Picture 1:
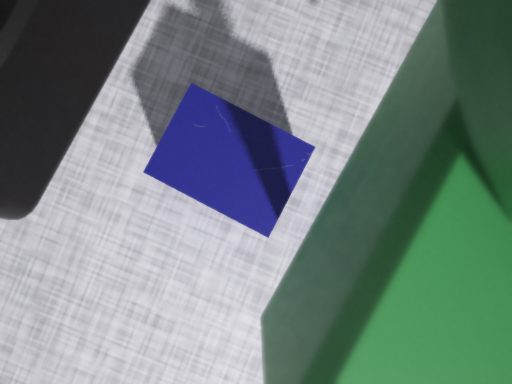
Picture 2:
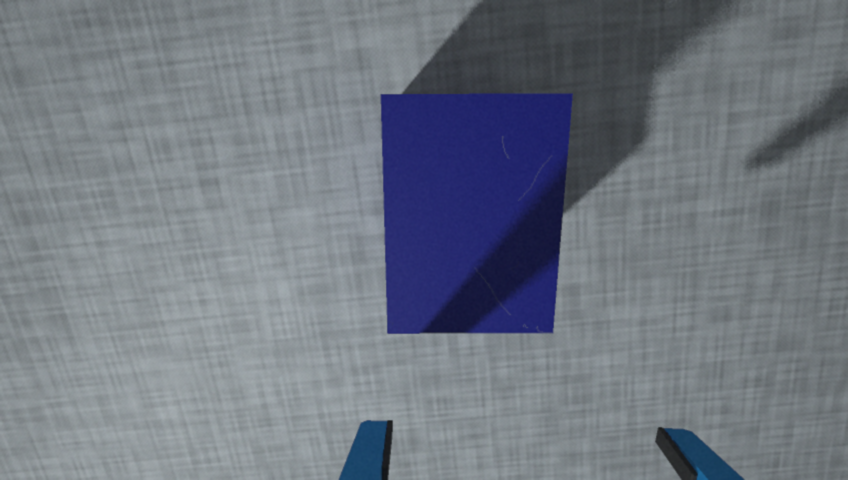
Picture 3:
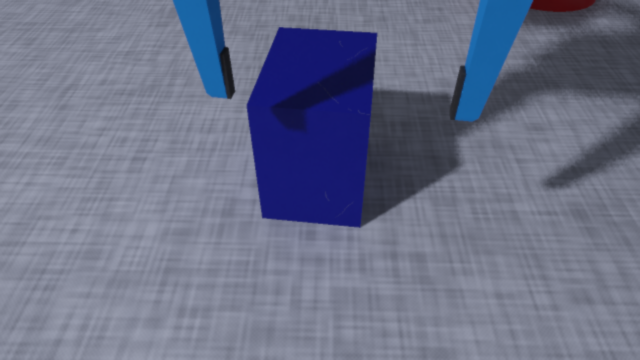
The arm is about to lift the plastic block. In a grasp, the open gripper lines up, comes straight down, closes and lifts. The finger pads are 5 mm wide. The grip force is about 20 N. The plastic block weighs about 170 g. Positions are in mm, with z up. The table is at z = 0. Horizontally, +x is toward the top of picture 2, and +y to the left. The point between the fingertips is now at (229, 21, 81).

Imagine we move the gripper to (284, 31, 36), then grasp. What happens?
It's held firmly, and lifts cleanly.
